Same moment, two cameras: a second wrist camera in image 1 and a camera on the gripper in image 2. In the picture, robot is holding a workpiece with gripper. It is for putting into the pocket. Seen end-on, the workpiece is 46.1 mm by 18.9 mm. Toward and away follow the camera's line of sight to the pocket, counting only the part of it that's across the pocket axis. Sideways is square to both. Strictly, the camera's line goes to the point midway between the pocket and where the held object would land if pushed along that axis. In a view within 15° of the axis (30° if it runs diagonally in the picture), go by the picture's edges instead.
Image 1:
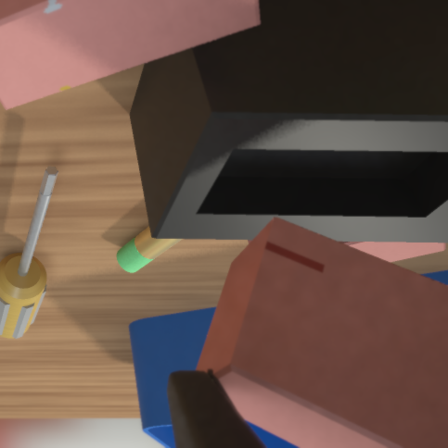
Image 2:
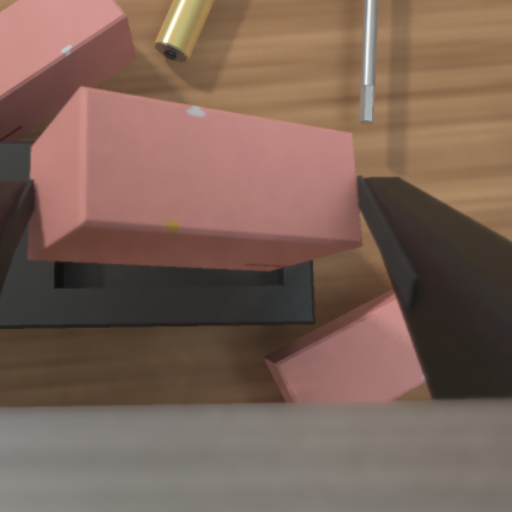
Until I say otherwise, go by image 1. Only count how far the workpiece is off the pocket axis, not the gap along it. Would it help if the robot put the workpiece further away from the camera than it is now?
No

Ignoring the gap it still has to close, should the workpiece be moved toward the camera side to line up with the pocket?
Yes

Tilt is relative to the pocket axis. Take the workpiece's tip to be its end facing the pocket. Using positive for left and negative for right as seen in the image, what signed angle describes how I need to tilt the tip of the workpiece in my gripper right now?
24°

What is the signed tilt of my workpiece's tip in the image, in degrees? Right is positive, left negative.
24°
